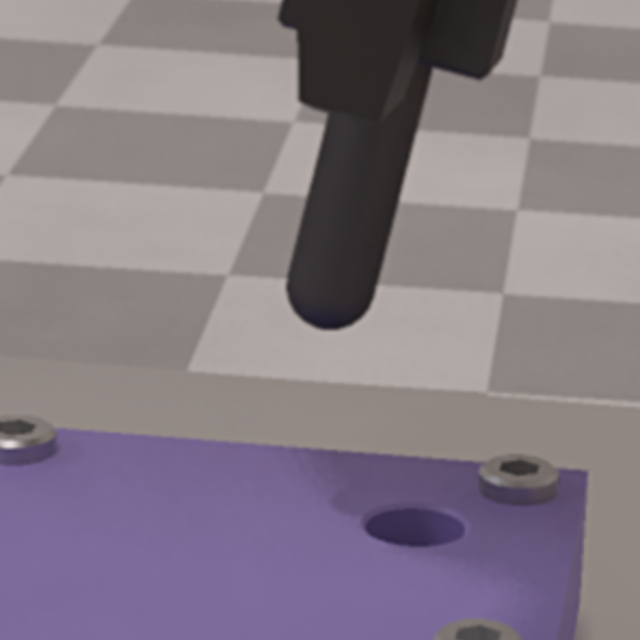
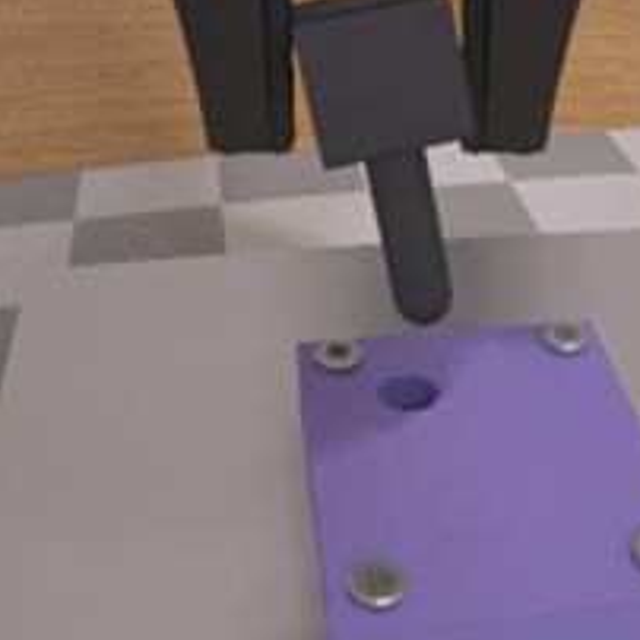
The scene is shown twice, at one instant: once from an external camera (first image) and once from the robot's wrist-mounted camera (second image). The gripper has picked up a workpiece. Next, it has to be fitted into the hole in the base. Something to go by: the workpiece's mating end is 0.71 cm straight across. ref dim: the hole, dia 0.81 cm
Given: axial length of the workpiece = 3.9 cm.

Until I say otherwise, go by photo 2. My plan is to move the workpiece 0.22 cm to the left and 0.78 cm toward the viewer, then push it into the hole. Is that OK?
Not yet. That move goes the wrong way. Swing the workpiece's top 12 degrees to the right and 9 degrees toward the viewer, pivoting on its tip. Move the workpiece 0.22 cm to the left and 0.78 cm away from the viewer. Then push it straight in.

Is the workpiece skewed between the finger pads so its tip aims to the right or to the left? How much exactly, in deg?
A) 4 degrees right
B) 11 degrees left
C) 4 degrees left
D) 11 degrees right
D
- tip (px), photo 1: [320, 328]
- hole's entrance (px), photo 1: [415, 524]
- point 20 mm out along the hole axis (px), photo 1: [425, 290]
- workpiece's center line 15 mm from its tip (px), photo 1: [366, 144]
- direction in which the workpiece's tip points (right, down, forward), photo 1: [-0.27, 0.95, 0.16]
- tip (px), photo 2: [428, 322]
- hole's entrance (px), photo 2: [408, 390]
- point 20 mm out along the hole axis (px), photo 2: [411, 262]
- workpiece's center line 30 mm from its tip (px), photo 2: [378, 76]
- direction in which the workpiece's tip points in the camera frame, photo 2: [0.20, 0.87, 0.45]
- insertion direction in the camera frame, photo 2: [0.00, 0.80, 0.60]
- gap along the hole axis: 1.65 cm
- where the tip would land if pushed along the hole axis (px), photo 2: [424, 429]
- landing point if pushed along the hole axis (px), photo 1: [314, 520]

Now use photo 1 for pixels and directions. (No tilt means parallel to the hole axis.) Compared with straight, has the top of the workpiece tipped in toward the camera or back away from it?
It has tipped 9 degrees back away from the camera.

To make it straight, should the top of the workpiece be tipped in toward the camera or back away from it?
It should be tipped 9 degrees in toward the camera.
